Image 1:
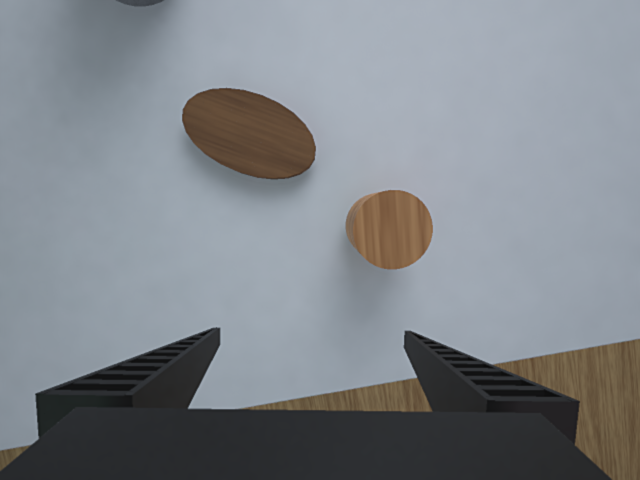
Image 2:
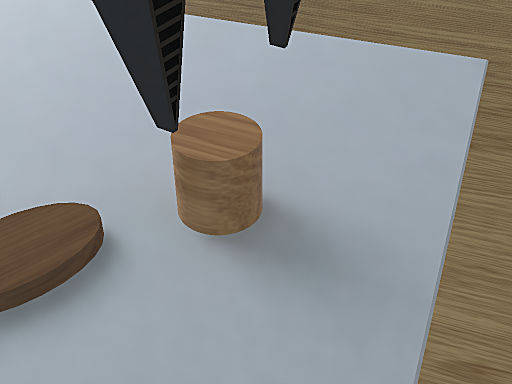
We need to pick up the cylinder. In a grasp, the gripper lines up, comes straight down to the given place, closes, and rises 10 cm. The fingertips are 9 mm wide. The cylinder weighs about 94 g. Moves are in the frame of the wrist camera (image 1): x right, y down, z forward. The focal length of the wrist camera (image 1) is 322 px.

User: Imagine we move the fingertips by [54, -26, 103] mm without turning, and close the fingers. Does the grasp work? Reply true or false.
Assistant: false

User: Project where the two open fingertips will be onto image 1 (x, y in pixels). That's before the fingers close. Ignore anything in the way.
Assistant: [325, 267] and [436, 269]
